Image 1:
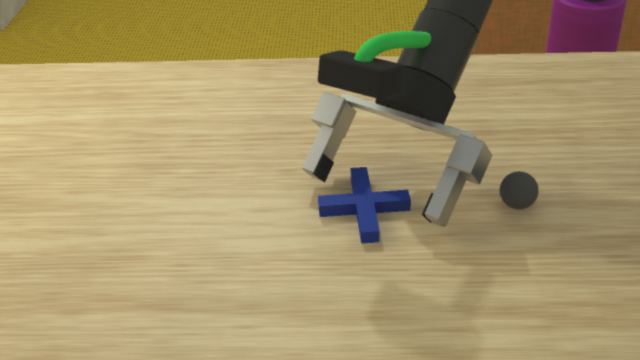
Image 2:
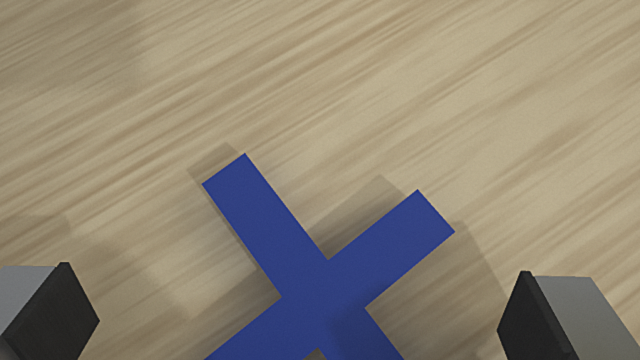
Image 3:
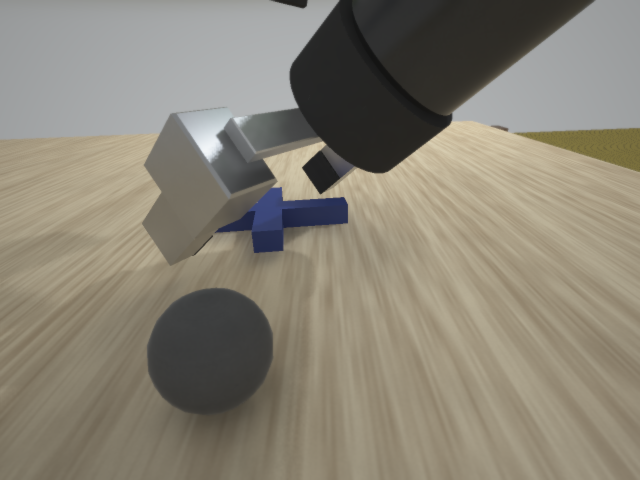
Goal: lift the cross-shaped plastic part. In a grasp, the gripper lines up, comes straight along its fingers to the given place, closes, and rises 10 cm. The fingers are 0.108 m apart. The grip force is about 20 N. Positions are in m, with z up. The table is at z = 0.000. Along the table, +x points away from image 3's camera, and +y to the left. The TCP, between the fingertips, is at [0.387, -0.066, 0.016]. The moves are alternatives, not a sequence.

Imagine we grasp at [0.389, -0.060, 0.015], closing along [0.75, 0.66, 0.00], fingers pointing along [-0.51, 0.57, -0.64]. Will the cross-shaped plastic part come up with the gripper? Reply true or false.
false

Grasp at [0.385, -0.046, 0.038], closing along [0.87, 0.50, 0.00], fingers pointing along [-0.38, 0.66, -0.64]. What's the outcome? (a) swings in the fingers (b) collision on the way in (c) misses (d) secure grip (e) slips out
c

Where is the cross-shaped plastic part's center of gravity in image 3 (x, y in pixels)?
[270, 215]

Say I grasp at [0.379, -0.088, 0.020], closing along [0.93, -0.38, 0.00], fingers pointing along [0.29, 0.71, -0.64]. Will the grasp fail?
Yes.

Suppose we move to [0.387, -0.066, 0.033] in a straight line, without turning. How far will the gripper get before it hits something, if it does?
All the way

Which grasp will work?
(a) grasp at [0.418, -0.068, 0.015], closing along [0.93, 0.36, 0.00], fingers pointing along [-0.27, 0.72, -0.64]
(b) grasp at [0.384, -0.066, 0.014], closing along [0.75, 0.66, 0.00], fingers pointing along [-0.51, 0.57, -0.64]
(a)

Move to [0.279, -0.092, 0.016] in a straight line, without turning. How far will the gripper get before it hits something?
About 0.021 m

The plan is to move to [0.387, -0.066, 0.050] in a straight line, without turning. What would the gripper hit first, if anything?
Nothing

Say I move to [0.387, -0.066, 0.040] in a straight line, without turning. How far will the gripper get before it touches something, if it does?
All the way
